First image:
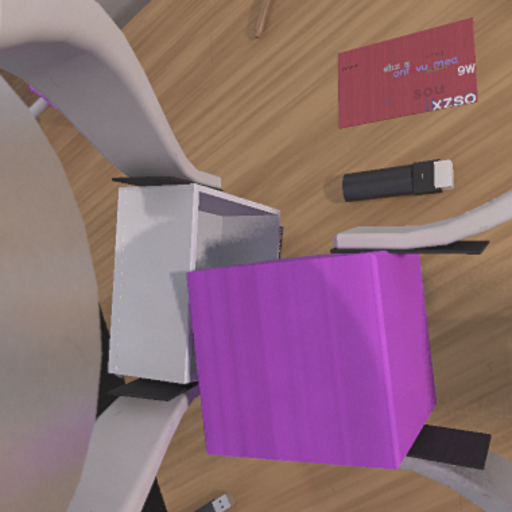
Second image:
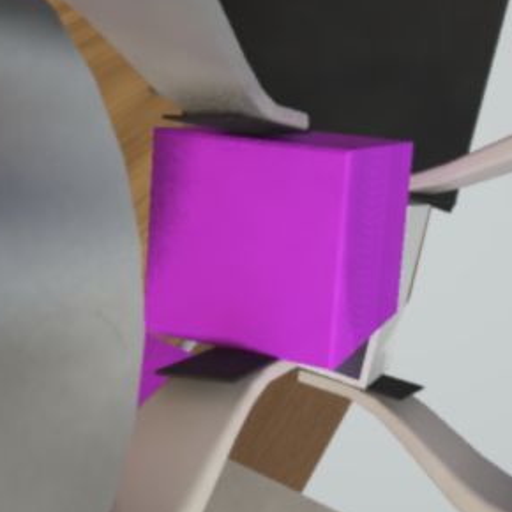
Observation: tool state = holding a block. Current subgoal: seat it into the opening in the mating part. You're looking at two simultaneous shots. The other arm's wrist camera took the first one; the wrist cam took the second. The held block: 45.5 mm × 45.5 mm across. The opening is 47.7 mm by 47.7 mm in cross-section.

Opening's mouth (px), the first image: (240, 284)
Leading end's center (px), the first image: (238, 344)
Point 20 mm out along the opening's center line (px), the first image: (302, 286)
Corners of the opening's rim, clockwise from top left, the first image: (199, 191), (278, 214), (272, 357), (190, 375)
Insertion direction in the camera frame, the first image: [-0.88, 0.00, 0.47]
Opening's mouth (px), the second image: (300, 272)
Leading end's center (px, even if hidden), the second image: (325, 216)
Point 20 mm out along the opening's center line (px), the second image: (270, 279)
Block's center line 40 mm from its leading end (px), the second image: (258, 240)
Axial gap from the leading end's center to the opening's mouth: 3 mm
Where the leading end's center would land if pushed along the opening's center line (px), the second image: (329, 216)
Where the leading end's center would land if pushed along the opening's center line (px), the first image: (230, 344)
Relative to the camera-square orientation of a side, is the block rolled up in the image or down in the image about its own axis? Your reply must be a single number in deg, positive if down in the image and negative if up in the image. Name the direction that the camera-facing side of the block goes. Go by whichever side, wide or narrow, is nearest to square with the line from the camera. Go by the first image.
11
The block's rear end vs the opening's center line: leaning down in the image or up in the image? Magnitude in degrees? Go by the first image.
Up, 6°
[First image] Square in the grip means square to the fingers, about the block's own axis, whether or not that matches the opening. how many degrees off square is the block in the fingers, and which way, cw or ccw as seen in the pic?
6° cw
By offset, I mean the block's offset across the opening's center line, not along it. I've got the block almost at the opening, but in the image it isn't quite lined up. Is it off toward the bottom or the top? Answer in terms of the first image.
bottom
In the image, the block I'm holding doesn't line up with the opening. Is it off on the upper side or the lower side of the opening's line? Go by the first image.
lower
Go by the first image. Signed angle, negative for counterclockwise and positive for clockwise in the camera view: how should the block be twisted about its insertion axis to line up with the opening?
7°
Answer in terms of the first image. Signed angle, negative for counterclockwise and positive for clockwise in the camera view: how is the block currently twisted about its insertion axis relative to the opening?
-7°
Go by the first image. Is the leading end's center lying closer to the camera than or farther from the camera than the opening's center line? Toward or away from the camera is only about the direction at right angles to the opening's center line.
Closer
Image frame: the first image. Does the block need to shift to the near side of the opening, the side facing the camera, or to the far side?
far
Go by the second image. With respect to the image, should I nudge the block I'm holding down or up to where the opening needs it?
down
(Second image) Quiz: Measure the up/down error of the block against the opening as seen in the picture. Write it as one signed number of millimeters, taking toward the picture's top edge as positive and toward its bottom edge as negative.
+14 mm
